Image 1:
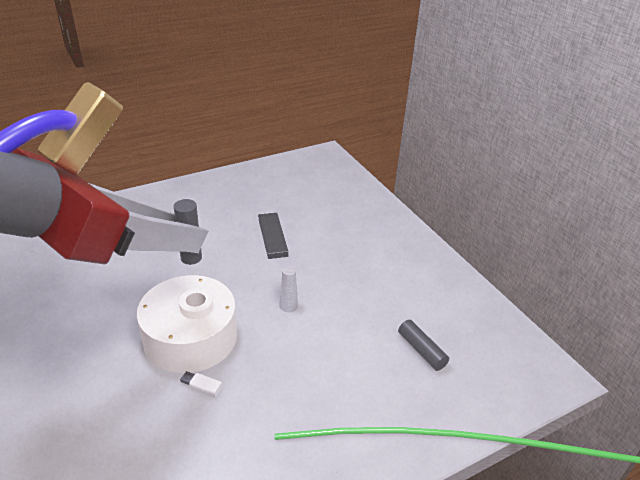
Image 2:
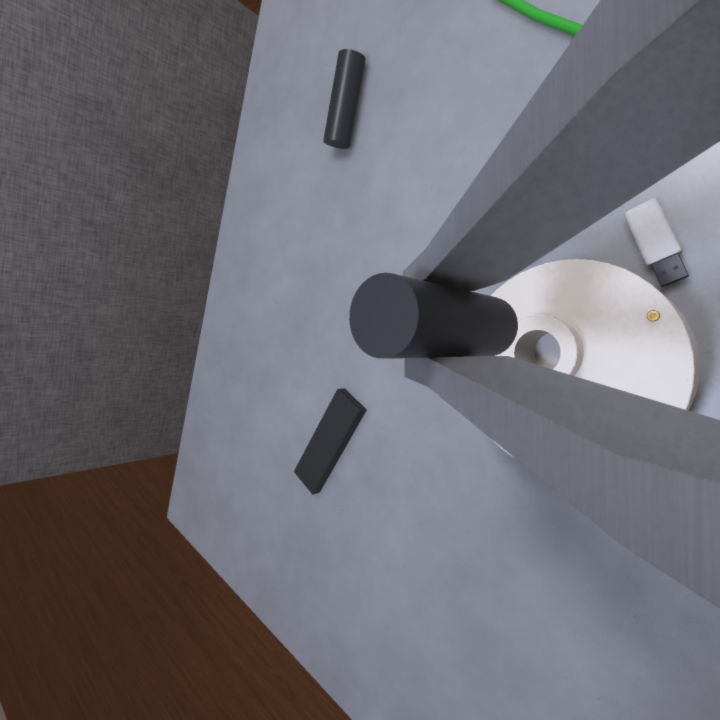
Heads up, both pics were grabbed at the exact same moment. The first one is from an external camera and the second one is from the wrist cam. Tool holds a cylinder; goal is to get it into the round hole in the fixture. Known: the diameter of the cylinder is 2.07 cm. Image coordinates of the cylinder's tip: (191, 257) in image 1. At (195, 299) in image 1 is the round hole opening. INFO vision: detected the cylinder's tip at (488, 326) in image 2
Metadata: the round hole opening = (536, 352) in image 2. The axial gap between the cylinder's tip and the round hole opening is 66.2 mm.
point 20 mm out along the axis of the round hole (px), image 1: (194, 285)
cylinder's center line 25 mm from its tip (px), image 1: (188, 237)
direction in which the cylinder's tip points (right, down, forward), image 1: [-0.04, 0.78, 0.62]
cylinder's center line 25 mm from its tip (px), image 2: (454, 323)
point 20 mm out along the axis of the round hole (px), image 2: (521, 352)
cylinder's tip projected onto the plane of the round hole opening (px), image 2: (547, 332)
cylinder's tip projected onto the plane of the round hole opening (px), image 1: (197, 306)

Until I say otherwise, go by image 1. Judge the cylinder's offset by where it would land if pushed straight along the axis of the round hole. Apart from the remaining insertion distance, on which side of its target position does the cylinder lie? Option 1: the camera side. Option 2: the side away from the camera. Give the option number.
1

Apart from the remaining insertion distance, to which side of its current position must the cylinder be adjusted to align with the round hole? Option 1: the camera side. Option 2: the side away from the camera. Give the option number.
2

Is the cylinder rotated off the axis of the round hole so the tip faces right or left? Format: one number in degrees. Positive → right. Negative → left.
-0.2

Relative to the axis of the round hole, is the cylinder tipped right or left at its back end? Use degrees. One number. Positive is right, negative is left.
0.2

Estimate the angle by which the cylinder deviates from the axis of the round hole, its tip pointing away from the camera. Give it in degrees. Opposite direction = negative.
-0.2
